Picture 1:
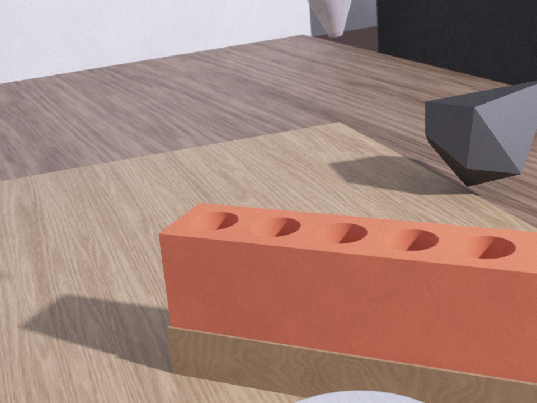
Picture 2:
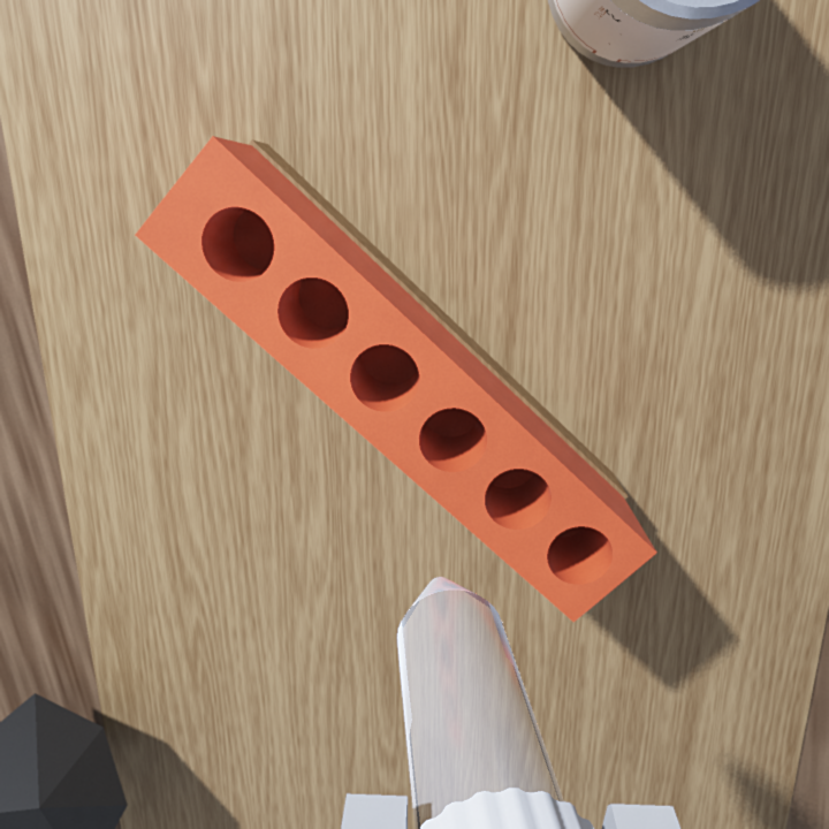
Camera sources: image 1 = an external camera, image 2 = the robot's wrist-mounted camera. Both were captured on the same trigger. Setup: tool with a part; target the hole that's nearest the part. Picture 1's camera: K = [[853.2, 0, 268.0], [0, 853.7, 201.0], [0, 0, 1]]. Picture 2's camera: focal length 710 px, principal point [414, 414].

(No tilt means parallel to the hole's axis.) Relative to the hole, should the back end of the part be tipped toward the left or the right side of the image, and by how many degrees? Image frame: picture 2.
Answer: Toward the left side, 6 degrees
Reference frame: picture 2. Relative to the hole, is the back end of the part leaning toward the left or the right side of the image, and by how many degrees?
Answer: Toward the right side, 6 degrees
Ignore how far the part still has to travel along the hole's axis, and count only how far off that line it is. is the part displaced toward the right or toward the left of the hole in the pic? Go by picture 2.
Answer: toward the left
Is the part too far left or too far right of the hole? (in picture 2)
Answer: left
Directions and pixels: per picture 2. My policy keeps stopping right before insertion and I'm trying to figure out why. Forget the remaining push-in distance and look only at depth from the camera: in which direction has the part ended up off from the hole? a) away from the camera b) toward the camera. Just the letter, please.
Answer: a
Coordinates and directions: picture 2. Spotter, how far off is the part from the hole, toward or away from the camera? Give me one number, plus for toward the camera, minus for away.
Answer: -4.4 mm
